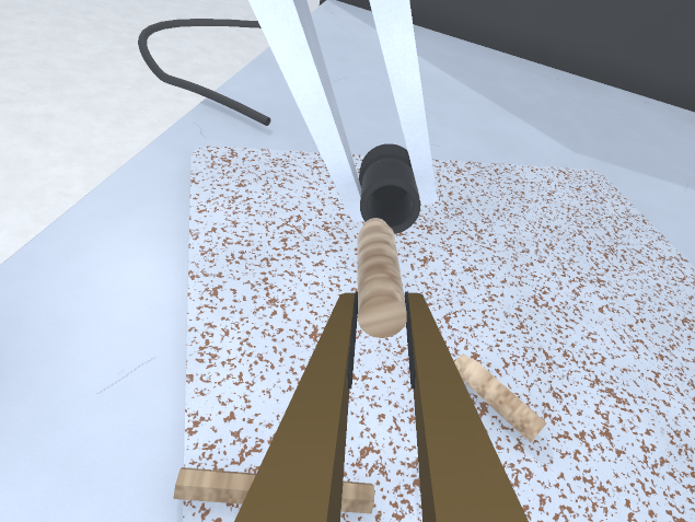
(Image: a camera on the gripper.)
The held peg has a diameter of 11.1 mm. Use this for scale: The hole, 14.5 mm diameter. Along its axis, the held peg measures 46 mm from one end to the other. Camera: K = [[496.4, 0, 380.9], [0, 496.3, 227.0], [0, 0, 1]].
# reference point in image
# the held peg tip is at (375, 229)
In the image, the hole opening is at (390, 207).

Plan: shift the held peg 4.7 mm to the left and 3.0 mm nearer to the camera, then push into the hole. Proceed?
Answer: No. That move goes the wrong way. Tilt the held peg's back end 3 degrees to the left, pivoting on its tip. Move the held peg 4.7 mm to the right and 3.0 mm nearer to the camera. Then guide it straight in.

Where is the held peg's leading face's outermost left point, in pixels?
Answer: (363, 229)

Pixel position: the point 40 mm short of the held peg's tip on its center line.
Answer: (381, 303)

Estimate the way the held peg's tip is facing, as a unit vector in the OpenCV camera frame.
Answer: [-0.05, -0.43, 0.90]

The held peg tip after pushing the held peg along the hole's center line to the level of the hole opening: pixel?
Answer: (375, 215)
